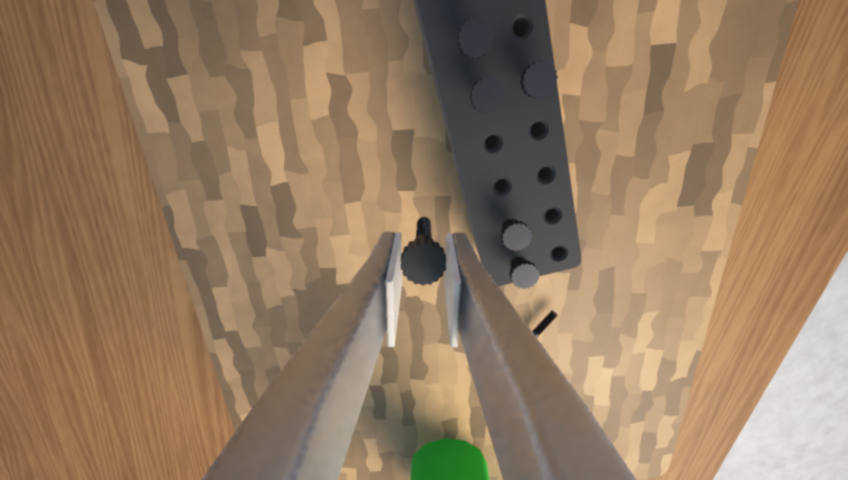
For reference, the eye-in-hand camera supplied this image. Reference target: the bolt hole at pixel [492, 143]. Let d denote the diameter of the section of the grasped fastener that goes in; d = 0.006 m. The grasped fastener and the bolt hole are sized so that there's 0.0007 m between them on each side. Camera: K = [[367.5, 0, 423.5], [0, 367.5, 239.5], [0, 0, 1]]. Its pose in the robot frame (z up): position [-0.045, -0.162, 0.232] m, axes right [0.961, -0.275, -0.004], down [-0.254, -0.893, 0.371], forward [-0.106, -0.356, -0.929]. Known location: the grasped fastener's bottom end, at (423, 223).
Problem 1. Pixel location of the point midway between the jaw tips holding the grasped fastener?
(423, 259)

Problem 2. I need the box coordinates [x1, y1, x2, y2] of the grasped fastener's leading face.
[416, 216, 431, 229]

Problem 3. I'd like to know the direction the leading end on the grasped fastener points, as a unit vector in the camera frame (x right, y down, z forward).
[0.00, -0.37, 0.93]

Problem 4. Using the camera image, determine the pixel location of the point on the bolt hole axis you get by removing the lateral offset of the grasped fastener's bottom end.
(511, 156)

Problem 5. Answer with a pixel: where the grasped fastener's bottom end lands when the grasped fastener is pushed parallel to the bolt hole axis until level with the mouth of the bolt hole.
(424, 196)

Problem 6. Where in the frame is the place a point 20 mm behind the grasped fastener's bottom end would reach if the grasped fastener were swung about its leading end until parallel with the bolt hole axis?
(423, 241)

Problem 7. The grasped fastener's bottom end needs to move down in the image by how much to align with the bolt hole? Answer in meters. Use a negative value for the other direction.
-0.0265

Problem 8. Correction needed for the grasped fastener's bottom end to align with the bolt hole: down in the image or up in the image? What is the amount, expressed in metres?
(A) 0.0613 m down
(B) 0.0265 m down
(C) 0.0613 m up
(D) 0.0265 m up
D

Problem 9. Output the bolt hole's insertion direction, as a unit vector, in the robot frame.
[0.00, 0.00, -1.00]

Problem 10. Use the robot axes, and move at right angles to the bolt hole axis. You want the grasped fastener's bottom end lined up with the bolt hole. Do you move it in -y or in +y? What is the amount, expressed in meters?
0.0164 m +y

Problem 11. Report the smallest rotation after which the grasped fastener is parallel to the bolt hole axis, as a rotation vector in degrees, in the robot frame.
[0, 0, 0]

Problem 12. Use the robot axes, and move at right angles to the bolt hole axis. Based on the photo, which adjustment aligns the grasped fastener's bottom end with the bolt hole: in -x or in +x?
+x

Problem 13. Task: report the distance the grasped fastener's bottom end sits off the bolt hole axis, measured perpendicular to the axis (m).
0.0424
